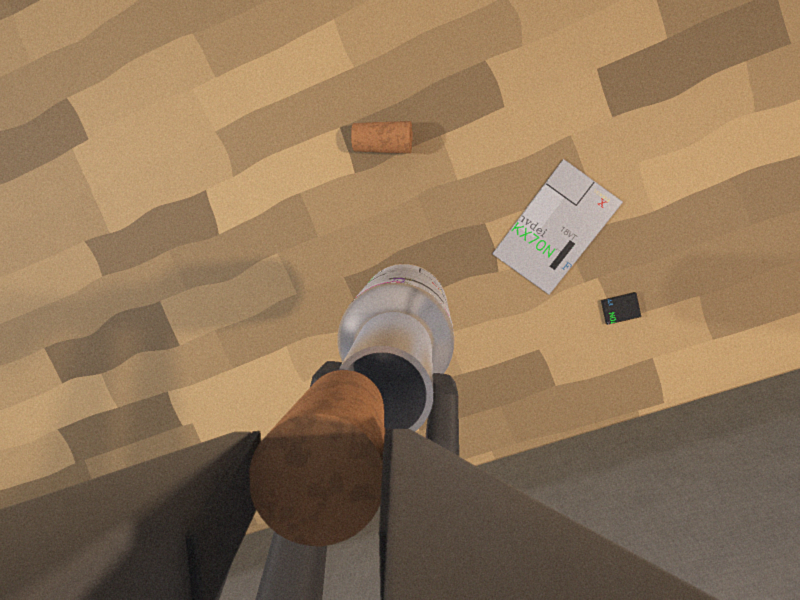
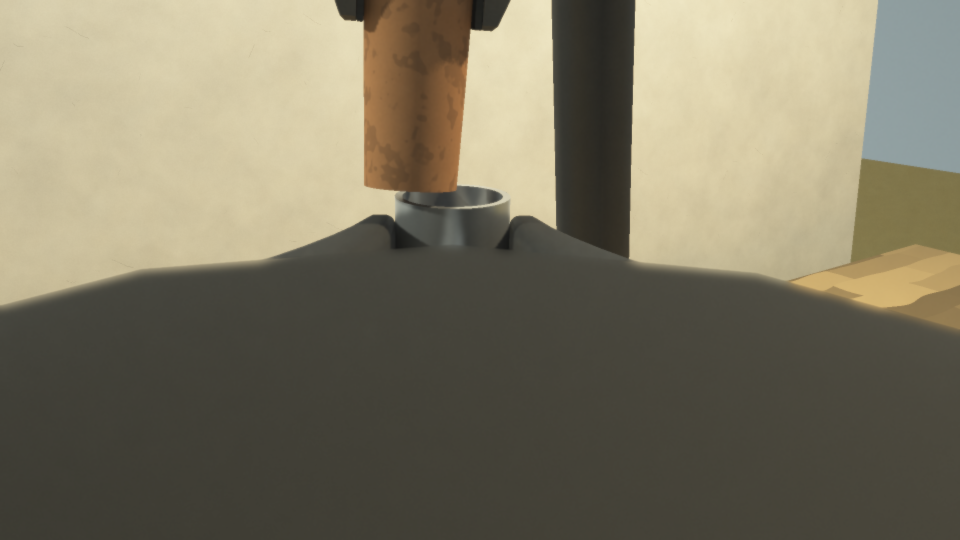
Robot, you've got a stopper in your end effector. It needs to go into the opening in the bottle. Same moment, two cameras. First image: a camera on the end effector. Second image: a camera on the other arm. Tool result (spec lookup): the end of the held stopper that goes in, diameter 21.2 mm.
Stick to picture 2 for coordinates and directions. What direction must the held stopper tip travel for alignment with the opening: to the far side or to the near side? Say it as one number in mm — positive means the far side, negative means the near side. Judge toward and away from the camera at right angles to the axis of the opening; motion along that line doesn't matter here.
+3.7
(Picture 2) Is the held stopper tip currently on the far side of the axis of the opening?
no
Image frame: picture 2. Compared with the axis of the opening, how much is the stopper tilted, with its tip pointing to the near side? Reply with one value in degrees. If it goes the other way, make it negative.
+6
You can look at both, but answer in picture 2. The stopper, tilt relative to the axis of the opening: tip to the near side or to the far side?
near side
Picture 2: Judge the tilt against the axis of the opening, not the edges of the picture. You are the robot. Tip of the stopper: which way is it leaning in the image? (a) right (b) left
b
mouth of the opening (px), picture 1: [382, 394]
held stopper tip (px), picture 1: [344, 409]
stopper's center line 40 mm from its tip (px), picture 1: [318, 476]
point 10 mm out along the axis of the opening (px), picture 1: [378, 410]
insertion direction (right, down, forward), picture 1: [0.05, -0.17, 0.98]
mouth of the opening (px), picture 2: [452, 195]
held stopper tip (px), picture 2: [410, 187]
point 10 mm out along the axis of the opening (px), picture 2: [453, 150]
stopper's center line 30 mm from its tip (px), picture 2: [416, 42]
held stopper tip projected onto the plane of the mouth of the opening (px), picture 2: [410, 199]
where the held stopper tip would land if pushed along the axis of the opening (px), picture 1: [345, 405]
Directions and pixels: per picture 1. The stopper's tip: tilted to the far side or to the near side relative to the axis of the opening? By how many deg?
far side, 7 degrees
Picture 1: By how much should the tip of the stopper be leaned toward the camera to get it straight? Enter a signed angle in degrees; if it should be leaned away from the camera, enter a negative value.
7°
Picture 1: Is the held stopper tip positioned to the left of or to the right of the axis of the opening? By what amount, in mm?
left, 8.0 mm
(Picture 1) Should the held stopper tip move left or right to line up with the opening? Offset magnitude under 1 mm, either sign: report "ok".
right
